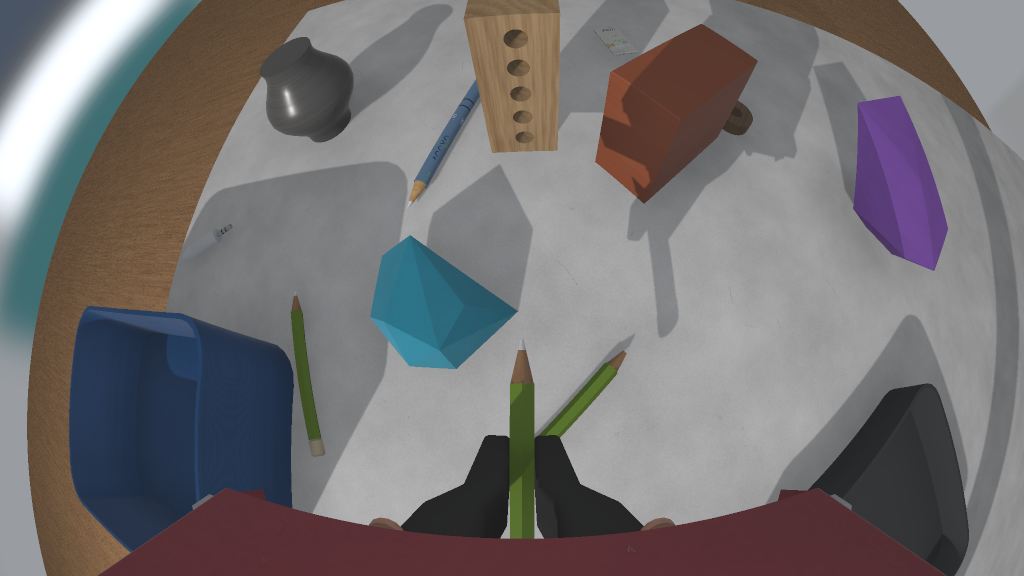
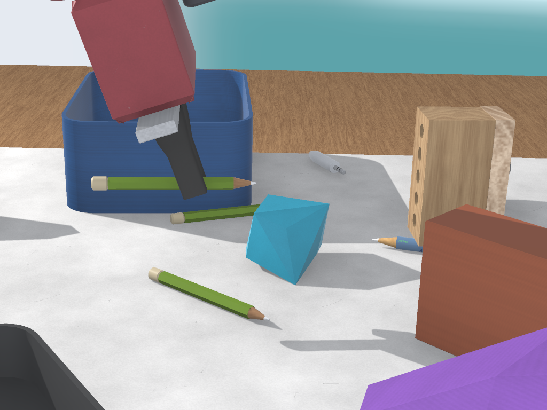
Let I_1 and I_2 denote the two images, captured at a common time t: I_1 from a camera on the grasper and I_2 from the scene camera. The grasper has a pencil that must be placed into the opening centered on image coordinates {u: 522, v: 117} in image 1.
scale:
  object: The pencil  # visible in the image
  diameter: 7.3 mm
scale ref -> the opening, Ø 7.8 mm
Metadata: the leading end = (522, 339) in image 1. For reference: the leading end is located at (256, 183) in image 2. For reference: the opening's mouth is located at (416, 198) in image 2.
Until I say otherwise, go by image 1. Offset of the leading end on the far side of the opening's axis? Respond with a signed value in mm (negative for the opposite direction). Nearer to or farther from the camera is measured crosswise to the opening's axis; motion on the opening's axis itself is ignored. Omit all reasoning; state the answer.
-9.2
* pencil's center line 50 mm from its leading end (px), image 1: (522, 521)
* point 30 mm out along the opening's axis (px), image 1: (522, 178)
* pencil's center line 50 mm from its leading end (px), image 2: (161, 183)
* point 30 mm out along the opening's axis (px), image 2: (361, 198)
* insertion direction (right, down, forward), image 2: [1.00, 0.00, 0.08]
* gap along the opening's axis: 87.3 mm
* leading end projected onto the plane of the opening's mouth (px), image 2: (417, 182)
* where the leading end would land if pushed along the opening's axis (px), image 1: (522, 100)
